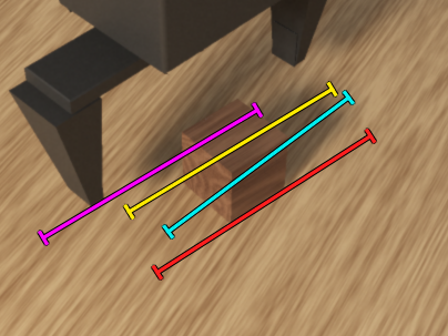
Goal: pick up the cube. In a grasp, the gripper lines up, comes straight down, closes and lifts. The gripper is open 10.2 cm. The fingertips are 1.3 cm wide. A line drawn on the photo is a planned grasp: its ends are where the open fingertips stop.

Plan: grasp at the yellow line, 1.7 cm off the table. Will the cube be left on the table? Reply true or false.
false
